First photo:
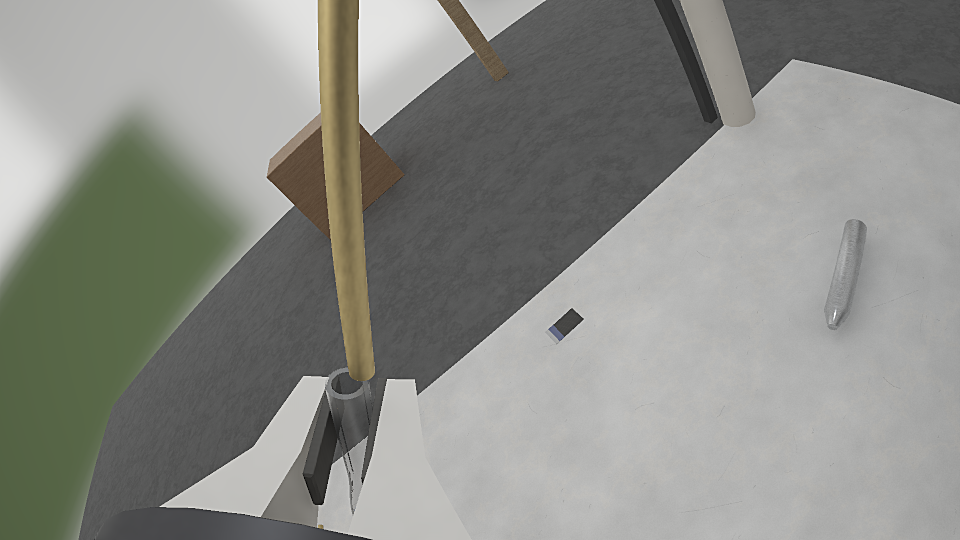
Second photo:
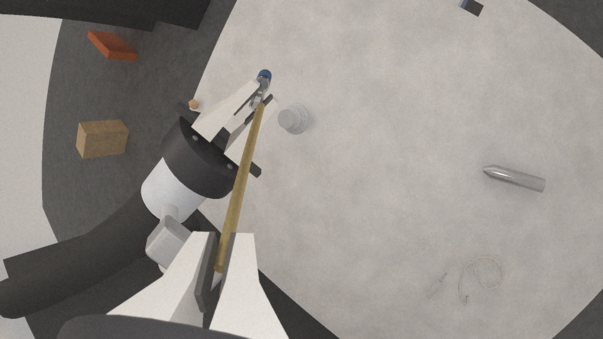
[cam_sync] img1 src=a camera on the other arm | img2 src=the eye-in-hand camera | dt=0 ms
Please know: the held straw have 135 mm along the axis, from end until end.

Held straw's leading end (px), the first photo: (361, 371)
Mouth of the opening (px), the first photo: (346, 382)
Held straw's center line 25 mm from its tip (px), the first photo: (350, 274)
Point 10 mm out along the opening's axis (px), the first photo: (340, 345)
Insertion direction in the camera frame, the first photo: [-0.05, 0.85, 0.53]
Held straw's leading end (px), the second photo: (261, 106)
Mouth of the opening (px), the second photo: (255, 105)
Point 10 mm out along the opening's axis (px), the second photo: (253, 110)
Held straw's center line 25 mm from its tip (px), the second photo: (256, 122)
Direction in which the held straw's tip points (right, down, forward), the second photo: [0.00, -0.60, 0.80]
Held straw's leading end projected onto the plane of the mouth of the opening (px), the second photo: (261, 105)
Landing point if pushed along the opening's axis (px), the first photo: (362, 373)
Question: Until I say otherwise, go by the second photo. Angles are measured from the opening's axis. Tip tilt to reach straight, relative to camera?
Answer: 5° away from the camera.
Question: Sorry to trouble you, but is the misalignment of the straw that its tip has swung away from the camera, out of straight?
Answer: No
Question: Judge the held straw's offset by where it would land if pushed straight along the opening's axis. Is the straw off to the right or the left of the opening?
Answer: It's off to the right.
